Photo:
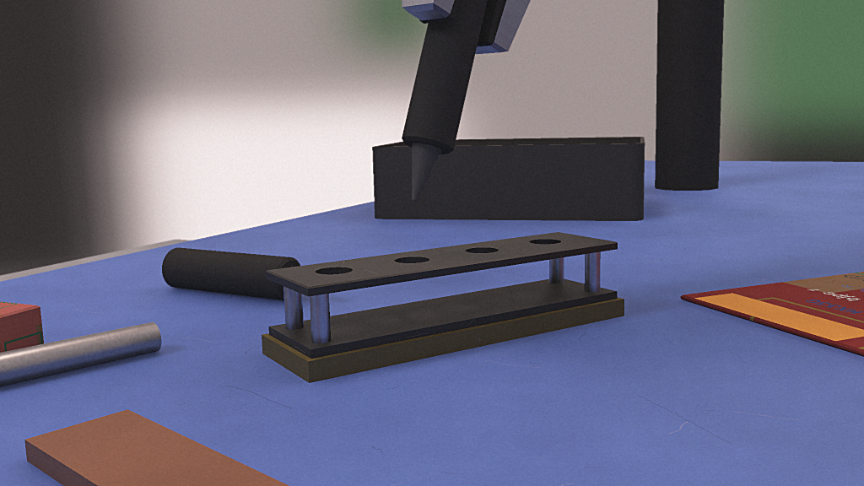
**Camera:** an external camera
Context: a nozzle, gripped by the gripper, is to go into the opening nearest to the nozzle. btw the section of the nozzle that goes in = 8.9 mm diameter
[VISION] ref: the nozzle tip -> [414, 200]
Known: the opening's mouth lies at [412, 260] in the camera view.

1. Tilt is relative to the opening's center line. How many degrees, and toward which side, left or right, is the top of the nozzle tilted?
14 degrees, right

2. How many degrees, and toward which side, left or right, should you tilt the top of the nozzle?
14 degrees, left

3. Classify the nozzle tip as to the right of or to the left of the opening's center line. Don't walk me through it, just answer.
right

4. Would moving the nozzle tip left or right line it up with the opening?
left

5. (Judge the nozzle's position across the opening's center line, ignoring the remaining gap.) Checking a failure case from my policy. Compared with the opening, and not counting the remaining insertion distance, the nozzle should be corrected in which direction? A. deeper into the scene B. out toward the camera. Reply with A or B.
B

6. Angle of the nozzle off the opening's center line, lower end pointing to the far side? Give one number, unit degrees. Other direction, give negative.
-14

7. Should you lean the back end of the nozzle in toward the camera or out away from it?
toward
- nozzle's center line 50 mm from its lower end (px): [451, 37]
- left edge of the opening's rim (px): [394, 260]
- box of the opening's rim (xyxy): [394, 256, 429, 263]
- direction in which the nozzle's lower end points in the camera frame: [-0.22, 0.97, -0.09]
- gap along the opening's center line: 16.7 mm
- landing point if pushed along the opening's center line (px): [416, 256]
